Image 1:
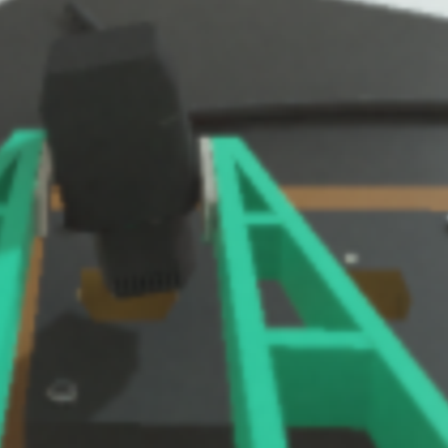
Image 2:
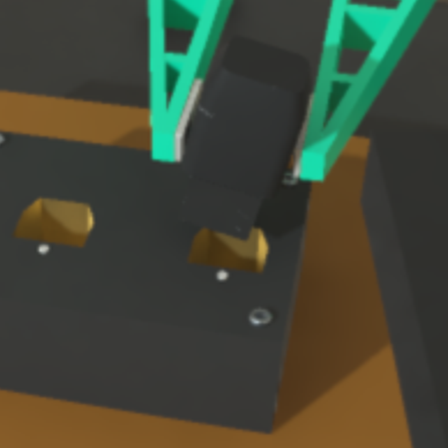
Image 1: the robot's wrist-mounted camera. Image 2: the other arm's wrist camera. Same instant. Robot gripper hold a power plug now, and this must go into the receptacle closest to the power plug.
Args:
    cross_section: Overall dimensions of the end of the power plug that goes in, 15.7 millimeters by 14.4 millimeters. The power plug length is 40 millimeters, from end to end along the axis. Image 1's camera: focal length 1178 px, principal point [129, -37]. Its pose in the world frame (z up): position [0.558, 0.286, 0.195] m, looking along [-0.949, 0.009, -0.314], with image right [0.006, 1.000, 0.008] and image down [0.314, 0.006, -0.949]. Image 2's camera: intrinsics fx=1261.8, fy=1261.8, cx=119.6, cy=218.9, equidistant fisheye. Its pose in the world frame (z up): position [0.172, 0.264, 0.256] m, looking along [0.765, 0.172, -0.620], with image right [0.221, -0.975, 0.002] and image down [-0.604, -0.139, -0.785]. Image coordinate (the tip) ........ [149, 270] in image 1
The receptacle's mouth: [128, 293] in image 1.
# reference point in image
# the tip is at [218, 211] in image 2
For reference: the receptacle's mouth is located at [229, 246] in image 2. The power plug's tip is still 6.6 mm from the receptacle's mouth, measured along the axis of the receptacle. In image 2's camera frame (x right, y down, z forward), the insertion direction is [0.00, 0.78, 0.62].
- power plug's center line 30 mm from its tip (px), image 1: [114, 105]
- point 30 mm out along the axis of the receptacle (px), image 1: [129, 131]
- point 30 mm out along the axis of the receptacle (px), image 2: [237, 133]
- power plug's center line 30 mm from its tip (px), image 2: [253, 102]
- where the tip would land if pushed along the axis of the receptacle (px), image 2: [216, 234]
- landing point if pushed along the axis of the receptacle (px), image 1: [149, 305]

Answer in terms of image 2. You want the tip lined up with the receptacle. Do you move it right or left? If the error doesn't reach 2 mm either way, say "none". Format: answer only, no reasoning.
right

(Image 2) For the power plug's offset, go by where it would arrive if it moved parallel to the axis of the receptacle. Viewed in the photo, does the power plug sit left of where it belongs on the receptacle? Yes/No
Yes

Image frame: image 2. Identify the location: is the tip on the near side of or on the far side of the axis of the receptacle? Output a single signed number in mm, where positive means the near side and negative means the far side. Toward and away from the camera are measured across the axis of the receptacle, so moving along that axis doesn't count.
-3.7

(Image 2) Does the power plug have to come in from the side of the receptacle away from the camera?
Yes

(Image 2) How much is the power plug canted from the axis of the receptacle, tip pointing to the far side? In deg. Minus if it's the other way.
2

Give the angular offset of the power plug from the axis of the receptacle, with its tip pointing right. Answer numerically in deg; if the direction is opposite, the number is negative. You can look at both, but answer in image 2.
-11

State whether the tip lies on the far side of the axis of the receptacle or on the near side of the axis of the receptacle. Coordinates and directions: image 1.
near side

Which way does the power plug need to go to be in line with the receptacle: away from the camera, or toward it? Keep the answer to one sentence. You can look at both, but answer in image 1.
It needs to go away from the camera.
